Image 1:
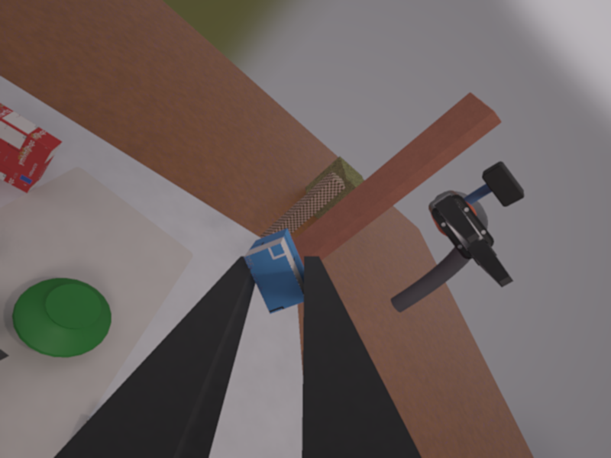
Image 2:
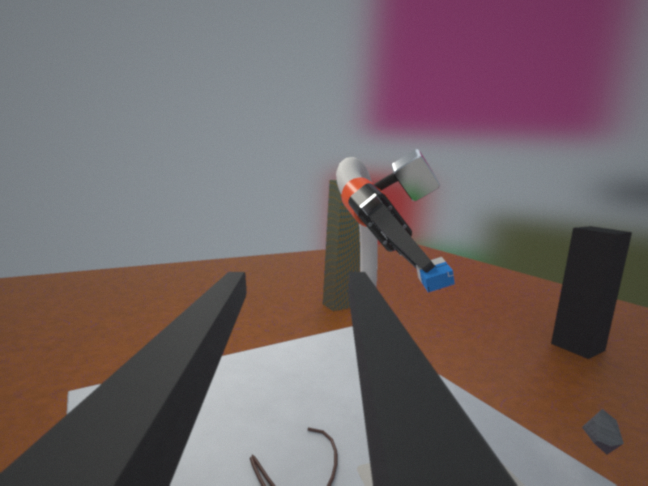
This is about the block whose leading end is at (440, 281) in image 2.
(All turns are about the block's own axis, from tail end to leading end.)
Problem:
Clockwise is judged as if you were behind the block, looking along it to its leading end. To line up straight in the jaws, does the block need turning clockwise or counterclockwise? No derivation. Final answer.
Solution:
Clockwise

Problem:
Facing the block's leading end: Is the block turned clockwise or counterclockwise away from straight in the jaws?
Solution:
Clockwise

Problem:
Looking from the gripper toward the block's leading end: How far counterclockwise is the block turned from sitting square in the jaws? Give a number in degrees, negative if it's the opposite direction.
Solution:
22

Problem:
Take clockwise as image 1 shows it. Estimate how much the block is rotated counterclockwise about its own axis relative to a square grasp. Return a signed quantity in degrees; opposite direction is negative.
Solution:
22
